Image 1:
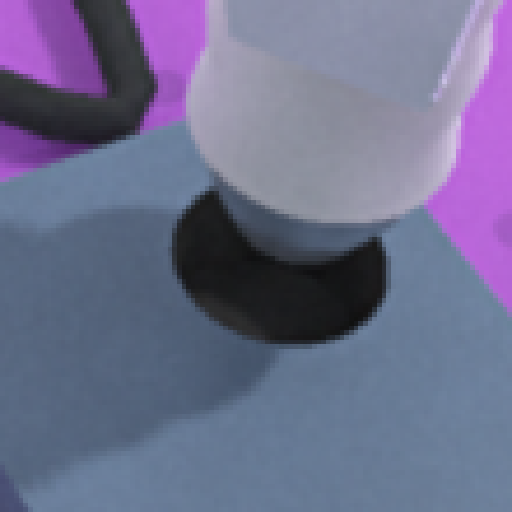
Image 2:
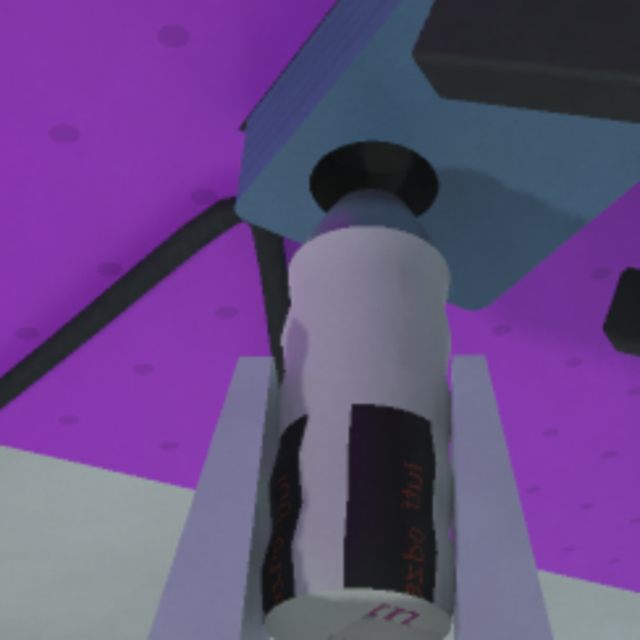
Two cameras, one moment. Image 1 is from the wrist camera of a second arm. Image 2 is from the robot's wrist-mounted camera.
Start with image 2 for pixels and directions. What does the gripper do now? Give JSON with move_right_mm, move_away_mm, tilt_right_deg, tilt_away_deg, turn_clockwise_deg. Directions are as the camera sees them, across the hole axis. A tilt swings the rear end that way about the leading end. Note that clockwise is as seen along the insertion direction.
{"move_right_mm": 0.3, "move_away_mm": 0.2, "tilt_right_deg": 0, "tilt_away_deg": 0, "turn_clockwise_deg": 0}
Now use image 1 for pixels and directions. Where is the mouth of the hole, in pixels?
(281, 258)
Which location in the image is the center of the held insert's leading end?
(297, 214)
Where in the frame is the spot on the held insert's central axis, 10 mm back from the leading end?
(320, 126)
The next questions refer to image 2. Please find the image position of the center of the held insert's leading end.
(371, 214)
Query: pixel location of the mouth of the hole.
(374, 186)
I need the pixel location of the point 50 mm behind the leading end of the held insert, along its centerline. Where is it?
(359, 575)
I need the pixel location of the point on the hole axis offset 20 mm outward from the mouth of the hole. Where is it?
(370, 304)
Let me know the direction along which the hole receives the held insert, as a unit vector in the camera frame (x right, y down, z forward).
[-0.01, -0.75, 0.66]
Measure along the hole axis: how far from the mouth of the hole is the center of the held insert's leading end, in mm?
5.3 mm
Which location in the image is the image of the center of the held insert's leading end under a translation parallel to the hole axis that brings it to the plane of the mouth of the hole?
(372, 185)
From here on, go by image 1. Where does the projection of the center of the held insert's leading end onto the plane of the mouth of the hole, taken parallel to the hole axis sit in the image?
(285, 257)
